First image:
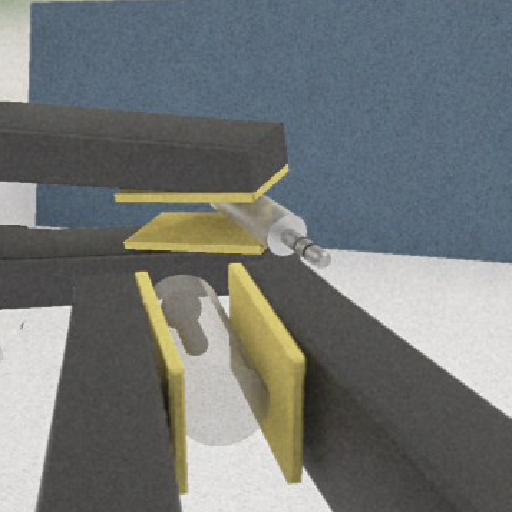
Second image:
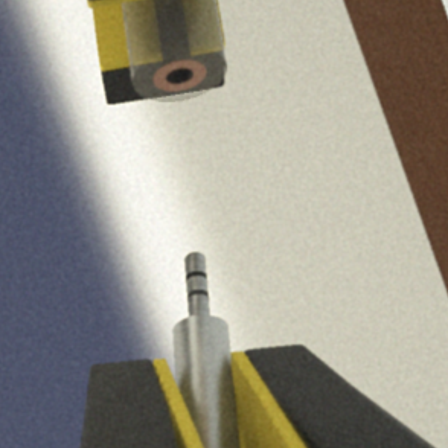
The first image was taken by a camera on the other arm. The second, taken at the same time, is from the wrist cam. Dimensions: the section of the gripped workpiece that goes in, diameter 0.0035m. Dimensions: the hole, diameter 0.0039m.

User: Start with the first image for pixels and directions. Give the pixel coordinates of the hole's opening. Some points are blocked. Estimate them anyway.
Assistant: (180, 309)
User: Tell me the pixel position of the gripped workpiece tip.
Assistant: (324, 261)
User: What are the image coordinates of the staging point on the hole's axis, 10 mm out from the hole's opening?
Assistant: (171, 288)
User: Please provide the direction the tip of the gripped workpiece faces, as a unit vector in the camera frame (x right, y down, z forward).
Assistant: [0.27, 0.39, -0.88]
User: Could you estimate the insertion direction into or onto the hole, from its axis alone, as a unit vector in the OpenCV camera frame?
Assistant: [0.04, 0.36, -0.93]
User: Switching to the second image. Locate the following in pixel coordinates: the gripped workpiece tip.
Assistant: (194, 255)
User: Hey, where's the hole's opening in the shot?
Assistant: (179, 75)
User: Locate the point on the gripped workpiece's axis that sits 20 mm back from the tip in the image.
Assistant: (203, 362)
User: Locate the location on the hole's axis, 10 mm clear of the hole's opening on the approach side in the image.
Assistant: (189, 140)
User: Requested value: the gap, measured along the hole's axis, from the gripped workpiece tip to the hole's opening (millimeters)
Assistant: 14.7
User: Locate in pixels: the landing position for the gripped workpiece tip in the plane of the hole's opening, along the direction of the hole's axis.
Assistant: (182, 174)
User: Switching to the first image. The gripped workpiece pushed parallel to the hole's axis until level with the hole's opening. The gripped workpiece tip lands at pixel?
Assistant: (352, 291)
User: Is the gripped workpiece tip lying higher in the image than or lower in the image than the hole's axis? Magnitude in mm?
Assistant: 2.9 mm higher
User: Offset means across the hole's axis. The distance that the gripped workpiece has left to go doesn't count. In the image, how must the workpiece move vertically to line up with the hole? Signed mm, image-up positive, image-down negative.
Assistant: -2.9 mm
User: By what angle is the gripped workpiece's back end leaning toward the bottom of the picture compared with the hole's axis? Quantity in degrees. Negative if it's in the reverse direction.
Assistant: -3
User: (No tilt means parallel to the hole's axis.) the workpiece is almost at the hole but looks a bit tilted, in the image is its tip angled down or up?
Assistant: its tip is angled down.
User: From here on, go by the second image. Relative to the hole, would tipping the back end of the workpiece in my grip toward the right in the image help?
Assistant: Yes
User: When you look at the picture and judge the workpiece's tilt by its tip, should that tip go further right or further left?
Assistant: The tip should go further left.
